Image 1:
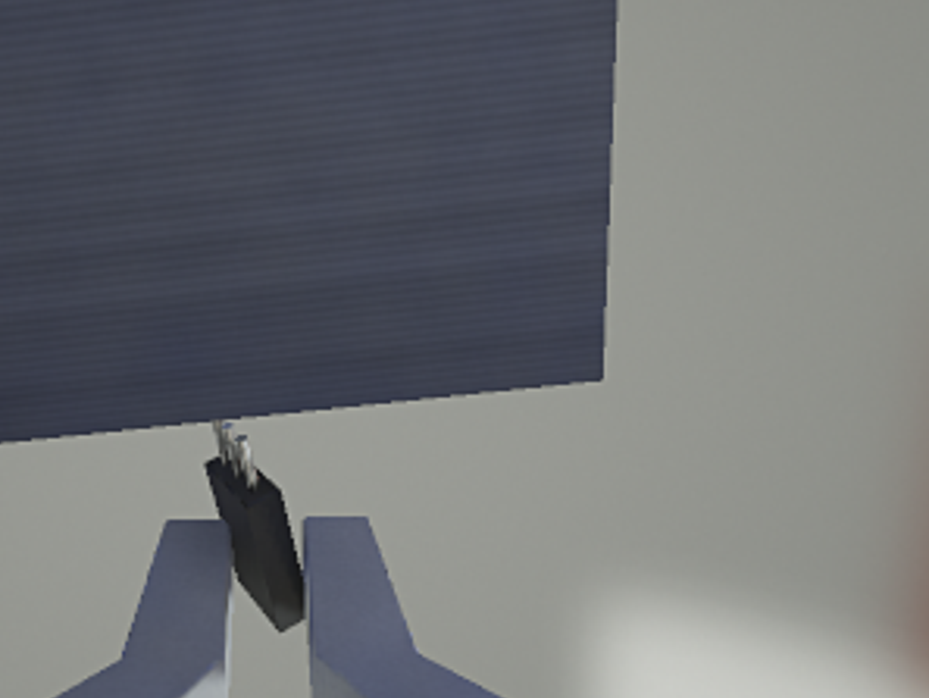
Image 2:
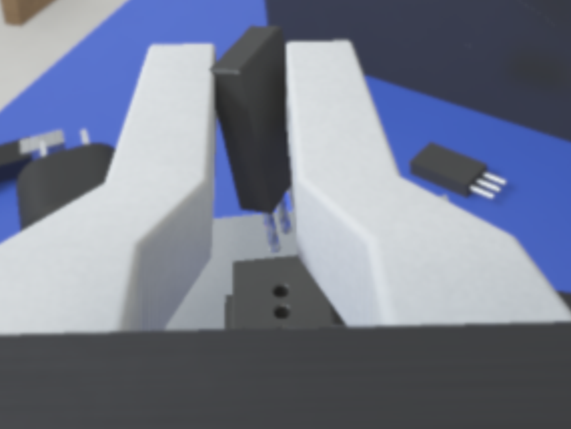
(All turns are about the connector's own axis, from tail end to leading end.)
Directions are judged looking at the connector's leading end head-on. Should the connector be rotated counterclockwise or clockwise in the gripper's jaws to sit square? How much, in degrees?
27.4 degrees clockwise
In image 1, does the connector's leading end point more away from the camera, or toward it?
toward
